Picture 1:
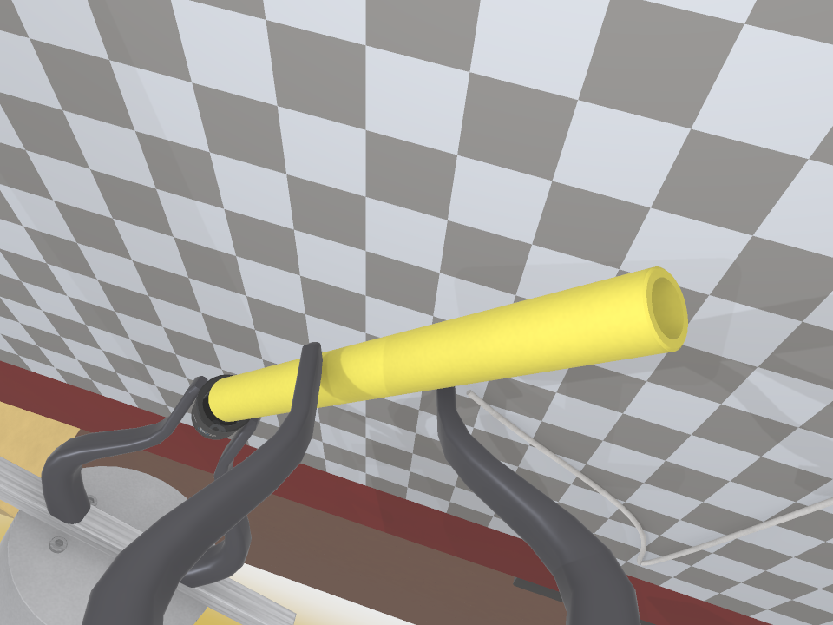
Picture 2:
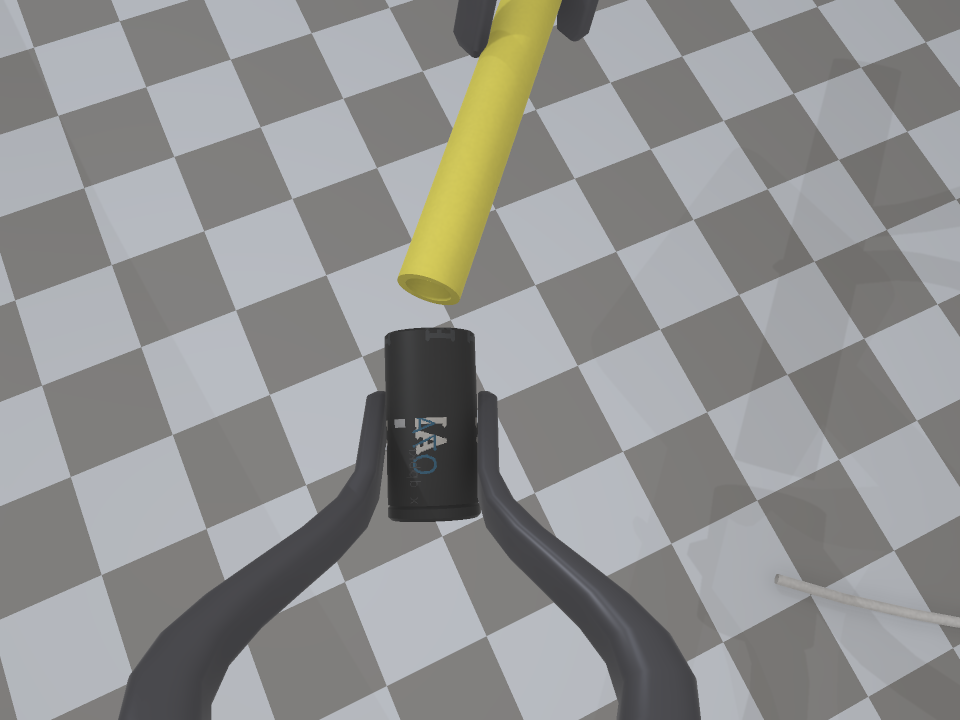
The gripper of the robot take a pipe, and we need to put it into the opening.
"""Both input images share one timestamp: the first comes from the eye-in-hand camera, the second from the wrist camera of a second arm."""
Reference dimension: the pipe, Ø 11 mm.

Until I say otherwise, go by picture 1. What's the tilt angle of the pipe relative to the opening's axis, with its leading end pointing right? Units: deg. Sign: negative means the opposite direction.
-22
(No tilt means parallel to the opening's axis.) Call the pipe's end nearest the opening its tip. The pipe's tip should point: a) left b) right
b
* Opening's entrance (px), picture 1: (226, 402)
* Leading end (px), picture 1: (229, 399)
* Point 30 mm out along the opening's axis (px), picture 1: (239, 387)
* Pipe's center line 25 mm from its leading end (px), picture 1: (282, 388)
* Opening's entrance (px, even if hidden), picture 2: (429, 334)
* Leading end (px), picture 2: (428, 290)
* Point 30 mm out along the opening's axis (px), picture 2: (424, 159)
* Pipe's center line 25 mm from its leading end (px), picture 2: (473, 164)
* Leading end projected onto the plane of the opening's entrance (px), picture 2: (429, 334)
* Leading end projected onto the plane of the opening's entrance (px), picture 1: (226, 402)
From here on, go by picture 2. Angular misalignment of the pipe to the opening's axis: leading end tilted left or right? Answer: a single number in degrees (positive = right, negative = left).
-20
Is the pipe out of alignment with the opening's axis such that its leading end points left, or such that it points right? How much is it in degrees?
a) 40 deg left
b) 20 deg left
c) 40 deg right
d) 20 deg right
b
